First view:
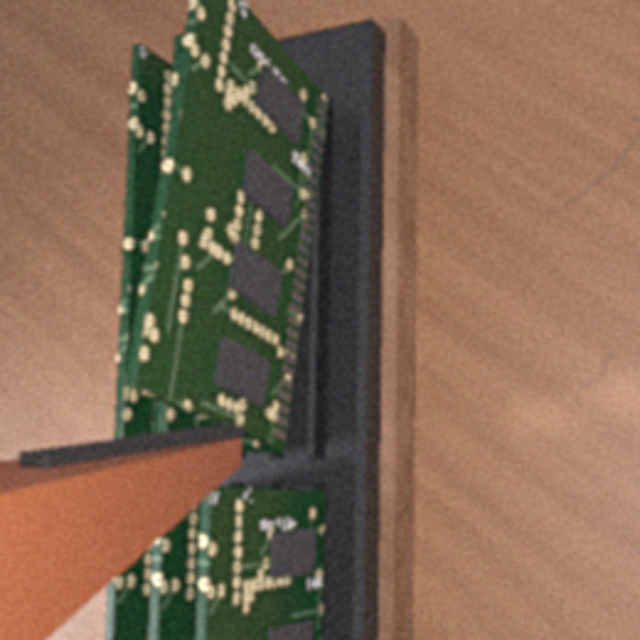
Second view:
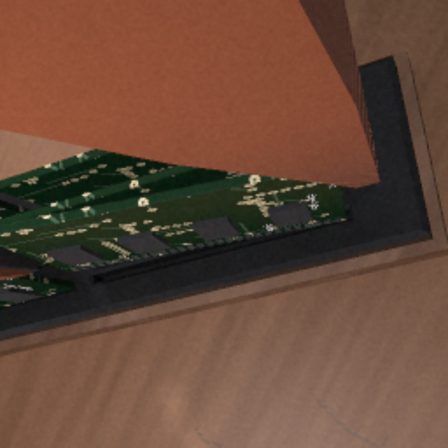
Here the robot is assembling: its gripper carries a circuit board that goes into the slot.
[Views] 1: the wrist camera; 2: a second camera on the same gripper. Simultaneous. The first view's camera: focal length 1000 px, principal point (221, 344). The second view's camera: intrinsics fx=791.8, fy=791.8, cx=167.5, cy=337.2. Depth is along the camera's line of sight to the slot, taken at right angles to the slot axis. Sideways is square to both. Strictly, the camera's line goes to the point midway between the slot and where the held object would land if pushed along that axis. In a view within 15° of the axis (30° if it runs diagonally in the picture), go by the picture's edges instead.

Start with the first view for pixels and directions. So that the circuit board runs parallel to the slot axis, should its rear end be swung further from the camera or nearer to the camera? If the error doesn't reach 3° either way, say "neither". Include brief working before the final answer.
Leading end at (303, 267)
30 mm back along its center line: (208, 193)
If it were straight, that would be at (206, 225)
The difference has a component of 12.3 px further from the camera
At about 6.02 px/mm, that's 12.3 / 6.02 = 2.0 mm
Its rear end leans asin(2.0 / 30) = 4° that way, so its leading end points nearer to the camera
=> Nearer

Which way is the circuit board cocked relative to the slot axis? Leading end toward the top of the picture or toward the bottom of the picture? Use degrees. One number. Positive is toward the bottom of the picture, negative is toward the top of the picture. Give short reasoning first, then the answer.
Leading end at (303, 267)
30 mm back along its center line: (208, 193)
If it were straight, that would be at (206, 225)
The difference has a component of 30.0 px toward the top of the picture
At about 7.38 px/mm, that's 30.0 / 7.38 = 4.1 mm
Its rear end leans asin(4.1 / 30) = 8° that way, so its leading end points toward the bottom of the picture
=> +8

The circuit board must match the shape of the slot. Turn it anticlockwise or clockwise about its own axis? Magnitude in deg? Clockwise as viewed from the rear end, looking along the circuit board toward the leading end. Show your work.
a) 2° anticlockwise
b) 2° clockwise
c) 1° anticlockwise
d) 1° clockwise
Across its leading end, its midline runs from (280, 443) to (324, 106)
Matched to the slot, that would run from (287, 443) to (318, 106)
So it's rolled about 2° clockwise
=> a

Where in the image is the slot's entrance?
(321, 275)

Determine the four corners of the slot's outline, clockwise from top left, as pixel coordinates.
(319, 107), (329, 105), (322, 452), (311, 452)

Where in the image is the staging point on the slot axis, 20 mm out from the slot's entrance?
(264, 250)

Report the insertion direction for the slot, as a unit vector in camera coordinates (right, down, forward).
[0.51, 0.13, 0.85]

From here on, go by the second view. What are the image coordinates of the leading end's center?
(201, 243)

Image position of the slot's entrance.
(212, 248)

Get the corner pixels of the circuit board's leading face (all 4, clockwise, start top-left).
(72, 264), (340, 213), (341, 221), (73, 271)

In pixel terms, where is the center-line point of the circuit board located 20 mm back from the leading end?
(178, 224)

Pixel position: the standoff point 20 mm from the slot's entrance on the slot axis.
(176, 234)

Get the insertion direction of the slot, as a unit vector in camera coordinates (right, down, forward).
[0.40, 0.03, 0.92]

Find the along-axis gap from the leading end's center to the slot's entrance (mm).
6.6

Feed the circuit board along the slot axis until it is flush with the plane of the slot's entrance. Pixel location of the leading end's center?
(212, 248)

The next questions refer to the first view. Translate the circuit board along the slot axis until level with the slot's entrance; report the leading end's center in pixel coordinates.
(321, 275)

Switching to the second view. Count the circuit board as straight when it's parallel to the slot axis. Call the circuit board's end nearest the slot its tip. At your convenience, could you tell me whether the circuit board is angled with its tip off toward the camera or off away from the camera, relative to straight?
Away
